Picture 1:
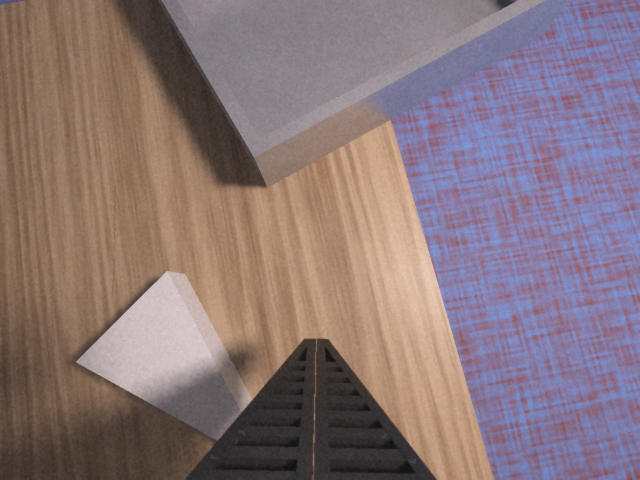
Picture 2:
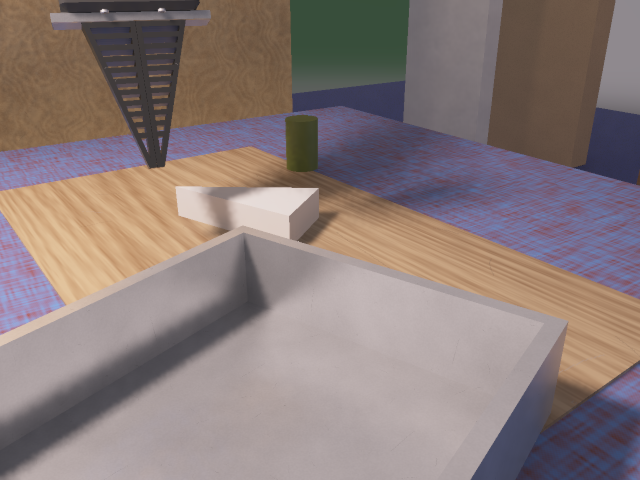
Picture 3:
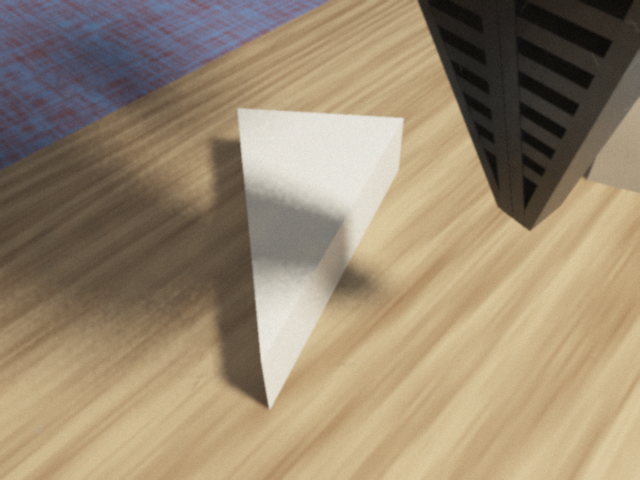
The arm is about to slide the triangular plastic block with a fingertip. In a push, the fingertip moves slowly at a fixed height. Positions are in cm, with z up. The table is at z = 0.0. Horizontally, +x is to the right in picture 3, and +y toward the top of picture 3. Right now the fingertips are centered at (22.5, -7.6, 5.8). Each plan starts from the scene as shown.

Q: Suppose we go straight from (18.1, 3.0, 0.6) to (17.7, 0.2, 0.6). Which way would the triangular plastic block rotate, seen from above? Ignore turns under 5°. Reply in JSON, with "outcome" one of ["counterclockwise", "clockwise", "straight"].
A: {"outcome": "straight"}

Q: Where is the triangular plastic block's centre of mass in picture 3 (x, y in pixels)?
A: (306, 202)

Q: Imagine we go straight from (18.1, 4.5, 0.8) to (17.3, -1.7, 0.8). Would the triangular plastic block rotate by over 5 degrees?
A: No.

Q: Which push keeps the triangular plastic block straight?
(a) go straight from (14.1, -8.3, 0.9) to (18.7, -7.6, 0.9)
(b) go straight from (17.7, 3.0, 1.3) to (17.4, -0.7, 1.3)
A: (b)

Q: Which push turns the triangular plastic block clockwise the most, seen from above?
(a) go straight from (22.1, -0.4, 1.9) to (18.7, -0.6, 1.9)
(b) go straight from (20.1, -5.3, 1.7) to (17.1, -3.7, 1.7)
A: (b)

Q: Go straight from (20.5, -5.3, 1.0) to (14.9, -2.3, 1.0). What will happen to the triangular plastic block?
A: It slides, and turns clockwise by about 55° (seen from above).
